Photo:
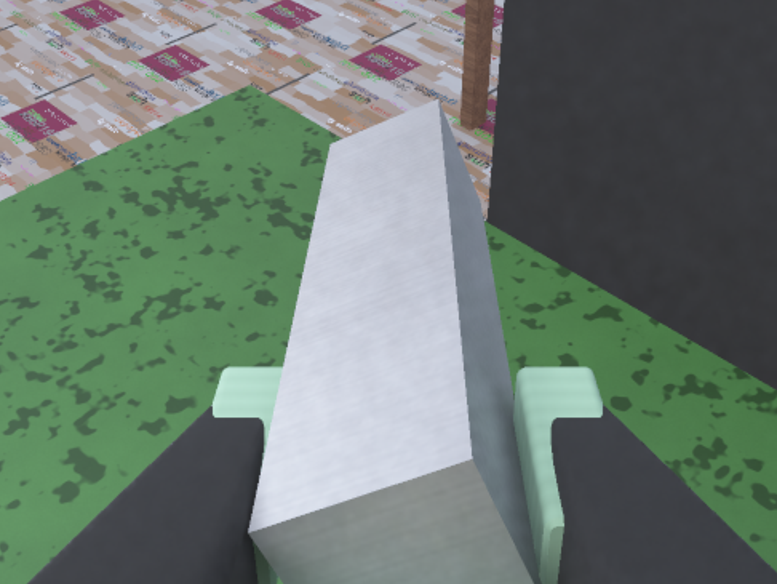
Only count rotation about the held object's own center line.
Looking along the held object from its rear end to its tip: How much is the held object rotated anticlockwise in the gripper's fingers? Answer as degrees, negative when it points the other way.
23
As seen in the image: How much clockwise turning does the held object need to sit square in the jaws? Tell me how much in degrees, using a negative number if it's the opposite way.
23
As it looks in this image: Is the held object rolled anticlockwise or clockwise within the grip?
anticlockwise
